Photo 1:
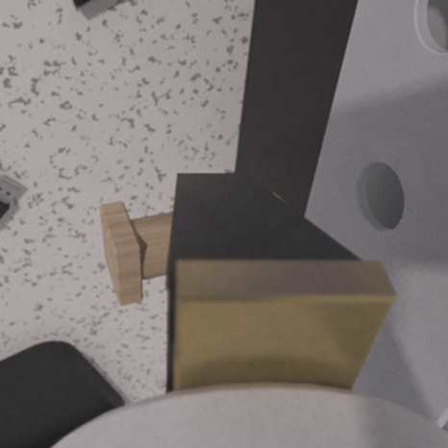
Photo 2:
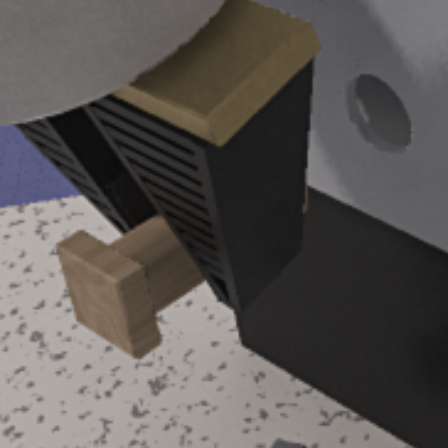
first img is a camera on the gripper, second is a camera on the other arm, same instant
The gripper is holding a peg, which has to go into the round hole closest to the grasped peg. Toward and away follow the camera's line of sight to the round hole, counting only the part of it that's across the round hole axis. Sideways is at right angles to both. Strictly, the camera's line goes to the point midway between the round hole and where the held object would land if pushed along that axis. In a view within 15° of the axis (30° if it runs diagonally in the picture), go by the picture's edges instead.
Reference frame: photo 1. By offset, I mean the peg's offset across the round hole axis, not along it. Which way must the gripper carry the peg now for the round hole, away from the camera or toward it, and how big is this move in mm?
Toward the camera, 1.0 mm.
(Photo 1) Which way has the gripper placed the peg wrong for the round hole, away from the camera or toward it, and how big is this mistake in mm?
Away from the camera, 1.0 mm.
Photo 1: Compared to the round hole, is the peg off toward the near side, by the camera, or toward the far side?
Toward the far side, 1.0 mm.
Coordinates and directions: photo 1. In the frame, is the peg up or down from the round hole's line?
It's down from the line in the frame.
